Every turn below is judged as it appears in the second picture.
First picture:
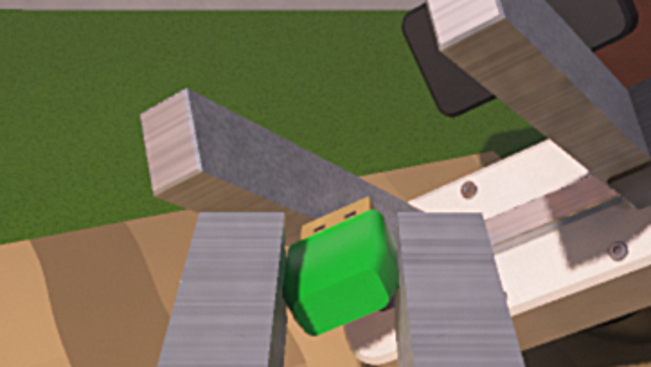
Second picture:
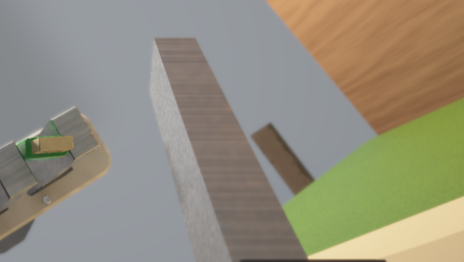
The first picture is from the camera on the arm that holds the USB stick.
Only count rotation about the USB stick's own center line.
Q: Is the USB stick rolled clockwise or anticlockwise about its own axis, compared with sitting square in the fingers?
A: clockwise
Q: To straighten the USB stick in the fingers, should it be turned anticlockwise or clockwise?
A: anticlockwise
